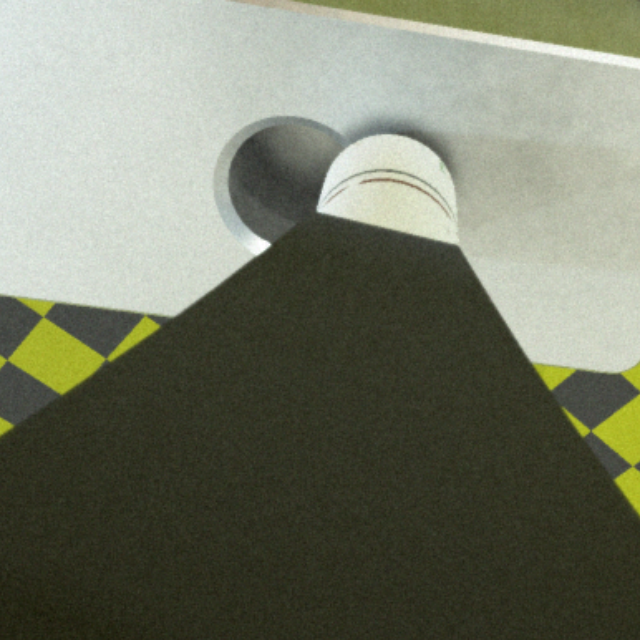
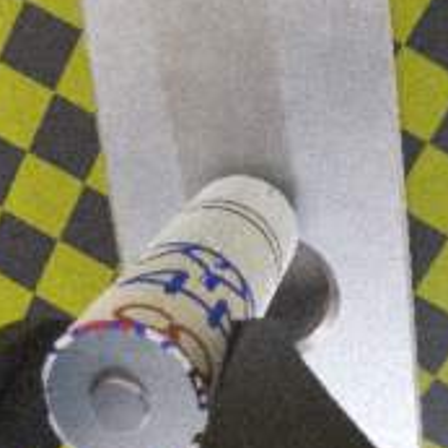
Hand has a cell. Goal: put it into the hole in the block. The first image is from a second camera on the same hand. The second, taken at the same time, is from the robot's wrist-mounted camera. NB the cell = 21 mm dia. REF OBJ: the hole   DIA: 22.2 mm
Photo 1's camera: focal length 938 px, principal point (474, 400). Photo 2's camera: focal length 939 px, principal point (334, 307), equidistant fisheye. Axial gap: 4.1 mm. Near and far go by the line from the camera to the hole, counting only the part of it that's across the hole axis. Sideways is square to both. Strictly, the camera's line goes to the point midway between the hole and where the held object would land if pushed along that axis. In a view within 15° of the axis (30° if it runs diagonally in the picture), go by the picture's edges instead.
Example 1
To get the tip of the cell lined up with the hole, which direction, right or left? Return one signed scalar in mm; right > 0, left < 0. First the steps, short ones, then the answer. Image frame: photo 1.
Tip at (389, 199), hole at (294, 195)
Gap along the axis ≈ 4.1 mm
Pushed straight in, it lands at (391, 189)
Its miss has a component of 92.4 px right
Scale that way ≈ 6.25 px/mm
Offset = 92.4 / 6.25 = 14.8 mm
=> -14.8

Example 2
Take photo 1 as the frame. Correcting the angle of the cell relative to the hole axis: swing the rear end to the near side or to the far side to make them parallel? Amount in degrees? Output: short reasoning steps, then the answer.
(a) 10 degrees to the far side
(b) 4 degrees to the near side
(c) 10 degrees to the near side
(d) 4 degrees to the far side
If it were straight, the cell would be seen about 24° from end-on
It's seen about 20° from end-on
Its rear end leans 24 - 20 = 4° to the near side, so its tip points to the far side
=> d

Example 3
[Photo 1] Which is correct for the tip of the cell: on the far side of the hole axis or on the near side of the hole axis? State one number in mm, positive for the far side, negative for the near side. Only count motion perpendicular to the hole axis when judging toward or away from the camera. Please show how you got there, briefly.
Photo 1: tip at (389, 199), hole at (294, 195)
Photo 2: tip at (242, 230), hole at (272, 298)
Let g be the gap along the axis, d the offset away from photo 1's camera, and s the offset to the right in photo 1
s ≈ 14.8 mm
In photo 1 it looks -4.8 mm out along the axis: 0.42 g + 0.9 d - 0.1 s = -4.8
In photo 2 it looks -10.5 mm out along the axis: 0.38 g - 0.22 d - 0.9 s = -10.5
Solving: g = 4.2 mm, d = -5.6 mm
=> -5.6

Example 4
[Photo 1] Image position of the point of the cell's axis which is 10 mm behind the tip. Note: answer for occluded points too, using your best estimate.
(387, 222)

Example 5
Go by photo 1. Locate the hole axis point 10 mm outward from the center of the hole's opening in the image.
(285, 221)

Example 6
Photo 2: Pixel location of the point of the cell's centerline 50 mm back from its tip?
(167, 337)

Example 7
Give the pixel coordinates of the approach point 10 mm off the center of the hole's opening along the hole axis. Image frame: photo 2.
(267, 318)

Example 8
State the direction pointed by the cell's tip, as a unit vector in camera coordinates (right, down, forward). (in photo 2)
[0.11, -0.36, 0.92]

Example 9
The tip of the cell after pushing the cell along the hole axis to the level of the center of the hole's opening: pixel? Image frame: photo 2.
(245, 223)

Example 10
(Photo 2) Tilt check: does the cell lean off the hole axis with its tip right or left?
right

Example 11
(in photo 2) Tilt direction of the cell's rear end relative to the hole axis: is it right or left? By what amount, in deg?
left, 4 degrees
